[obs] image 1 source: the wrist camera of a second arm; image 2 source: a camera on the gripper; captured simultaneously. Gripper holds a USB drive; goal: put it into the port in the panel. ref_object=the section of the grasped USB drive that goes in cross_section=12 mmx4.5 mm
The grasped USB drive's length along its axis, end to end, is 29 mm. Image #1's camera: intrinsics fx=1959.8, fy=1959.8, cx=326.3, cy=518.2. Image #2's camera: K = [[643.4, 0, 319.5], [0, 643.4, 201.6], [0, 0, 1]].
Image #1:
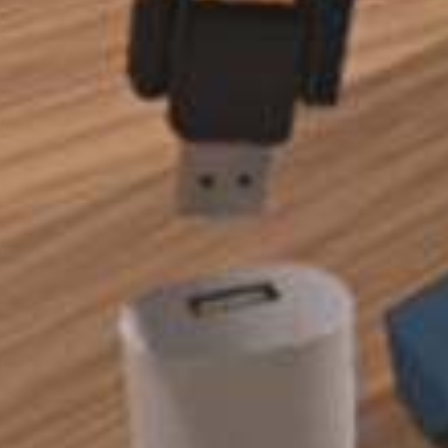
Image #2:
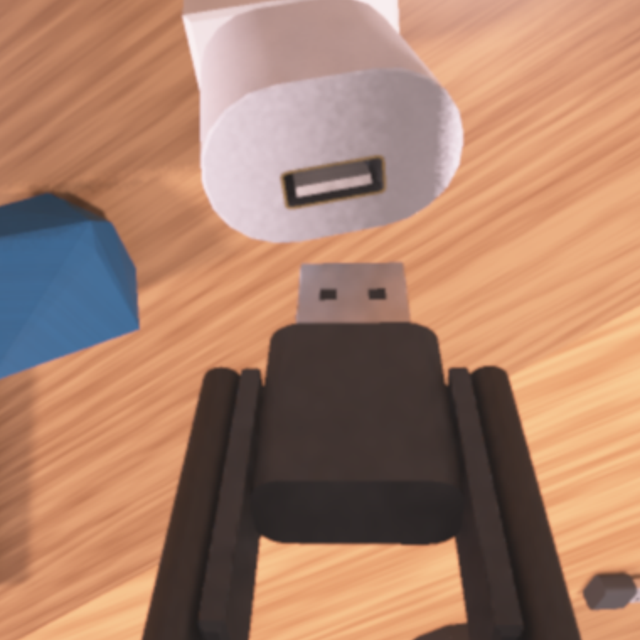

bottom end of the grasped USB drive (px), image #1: [217, 211]
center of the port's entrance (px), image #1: [232, 298]
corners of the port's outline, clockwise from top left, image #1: [185, 298], [269, 281], [280, 298], [195, 315]
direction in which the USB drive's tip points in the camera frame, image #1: [-0.15, 0.82, 0.56]
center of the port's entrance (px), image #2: [334, 182]
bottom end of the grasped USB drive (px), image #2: [352, 276]
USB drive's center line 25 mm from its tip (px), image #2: [355, 465]
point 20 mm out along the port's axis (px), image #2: [369, 284]
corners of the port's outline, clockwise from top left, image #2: [282, 174], [381, 156], [384, 190], [288, 208]
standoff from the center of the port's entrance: 10 mm
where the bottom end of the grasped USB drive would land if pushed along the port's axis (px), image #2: [336, 227]
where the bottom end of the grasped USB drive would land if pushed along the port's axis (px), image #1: [221, 275]
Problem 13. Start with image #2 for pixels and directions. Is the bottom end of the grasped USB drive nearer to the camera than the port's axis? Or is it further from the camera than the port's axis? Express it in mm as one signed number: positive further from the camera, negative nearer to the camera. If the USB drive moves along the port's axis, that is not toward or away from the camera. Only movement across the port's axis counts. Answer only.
7
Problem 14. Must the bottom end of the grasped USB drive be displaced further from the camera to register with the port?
no
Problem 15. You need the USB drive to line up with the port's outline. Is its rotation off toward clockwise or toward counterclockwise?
It's off toward clockwise.
